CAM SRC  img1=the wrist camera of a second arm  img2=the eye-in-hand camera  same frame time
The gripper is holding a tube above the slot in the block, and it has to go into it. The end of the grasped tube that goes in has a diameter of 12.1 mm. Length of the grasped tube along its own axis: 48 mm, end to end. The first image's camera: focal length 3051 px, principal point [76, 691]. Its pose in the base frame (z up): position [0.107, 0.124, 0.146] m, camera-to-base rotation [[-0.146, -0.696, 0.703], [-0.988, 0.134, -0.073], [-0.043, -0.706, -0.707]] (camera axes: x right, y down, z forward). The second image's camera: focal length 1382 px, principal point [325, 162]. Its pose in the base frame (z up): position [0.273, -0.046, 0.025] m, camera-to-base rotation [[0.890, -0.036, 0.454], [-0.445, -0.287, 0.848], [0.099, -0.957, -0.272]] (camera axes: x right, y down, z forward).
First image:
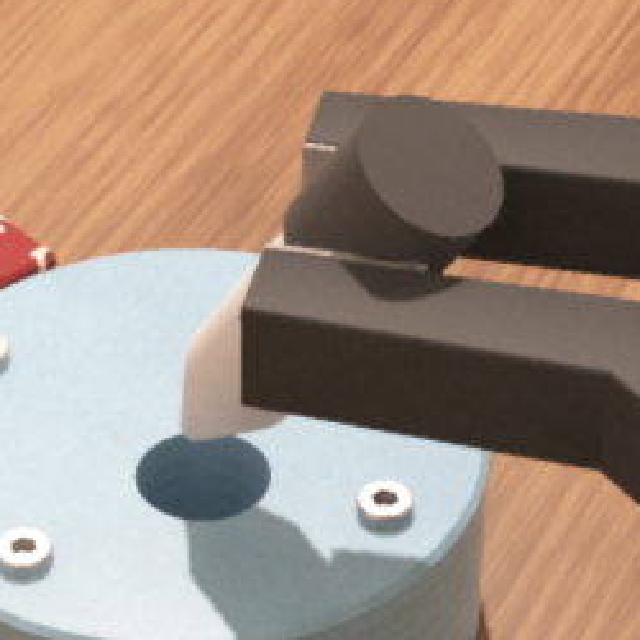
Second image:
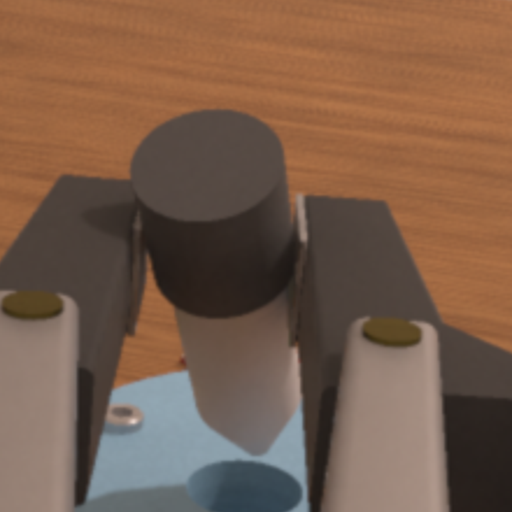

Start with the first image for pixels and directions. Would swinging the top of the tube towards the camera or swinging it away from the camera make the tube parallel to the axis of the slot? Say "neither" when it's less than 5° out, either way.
away
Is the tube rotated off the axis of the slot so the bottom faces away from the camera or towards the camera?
away
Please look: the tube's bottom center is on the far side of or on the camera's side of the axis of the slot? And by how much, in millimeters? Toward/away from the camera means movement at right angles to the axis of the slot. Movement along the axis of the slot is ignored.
1.3 mm to the far side
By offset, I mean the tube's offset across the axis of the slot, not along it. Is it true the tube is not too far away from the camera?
No
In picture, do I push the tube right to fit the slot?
Yes
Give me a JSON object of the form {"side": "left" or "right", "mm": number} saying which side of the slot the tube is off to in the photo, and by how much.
{"side": "left", "mm": 0.9}
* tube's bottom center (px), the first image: [193, 428]
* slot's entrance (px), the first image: [203, 475]
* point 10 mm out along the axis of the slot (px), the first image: [201, 398]
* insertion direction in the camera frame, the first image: [0.04, 0.71, 0.71]
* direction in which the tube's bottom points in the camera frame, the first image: [-0.40, 0.40, 0.82]
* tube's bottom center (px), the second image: [257, 445]
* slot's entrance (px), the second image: [244, 488]
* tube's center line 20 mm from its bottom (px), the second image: [239, 344]
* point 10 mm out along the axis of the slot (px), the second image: [252, 411]
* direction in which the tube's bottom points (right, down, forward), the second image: [0.06, 0.69, 0.72]
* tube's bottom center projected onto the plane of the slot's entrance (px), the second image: [254, 484]
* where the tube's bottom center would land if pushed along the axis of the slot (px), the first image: [194, 466]
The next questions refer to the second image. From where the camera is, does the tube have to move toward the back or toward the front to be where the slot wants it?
front
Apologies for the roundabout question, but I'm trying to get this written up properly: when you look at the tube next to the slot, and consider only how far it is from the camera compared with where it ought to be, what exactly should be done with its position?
Move it closer to the camera
